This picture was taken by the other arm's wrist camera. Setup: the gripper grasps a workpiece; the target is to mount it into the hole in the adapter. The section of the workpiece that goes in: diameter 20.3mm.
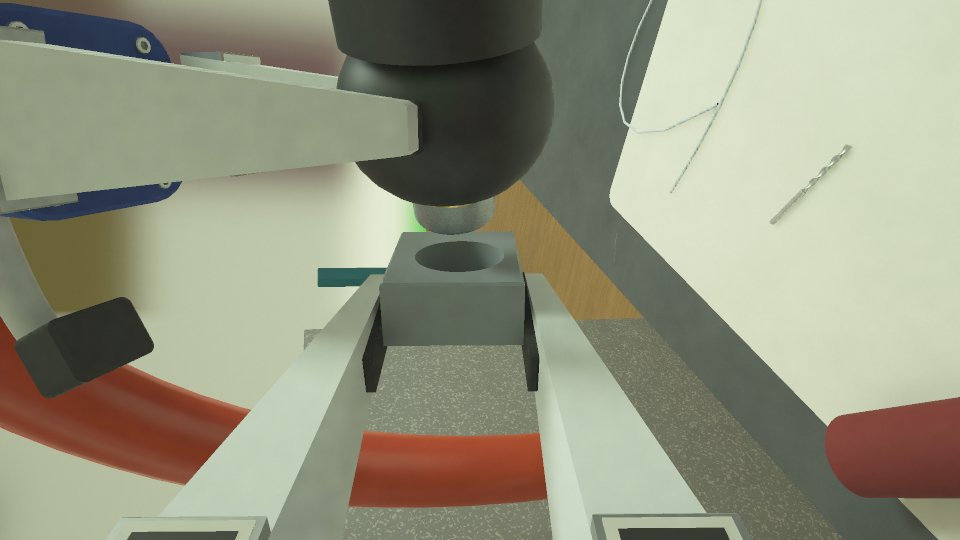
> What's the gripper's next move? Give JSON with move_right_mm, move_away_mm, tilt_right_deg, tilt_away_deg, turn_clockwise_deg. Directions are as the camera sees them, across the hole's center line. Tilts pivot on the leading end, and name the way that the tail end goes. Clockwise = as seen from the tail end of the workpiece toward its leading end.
{"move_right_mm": 0.9, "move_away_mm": 0.1, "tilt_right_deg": 3, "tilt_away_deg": 17, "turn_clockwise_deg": 0}
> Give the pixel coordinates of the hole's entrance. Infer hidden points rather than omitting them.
(459, 255)
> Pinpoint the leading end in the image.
(455, 213)
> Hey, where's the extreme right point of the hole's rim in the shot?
(503, 254)
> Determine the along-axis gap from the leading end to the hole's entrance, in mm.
11.4 mm
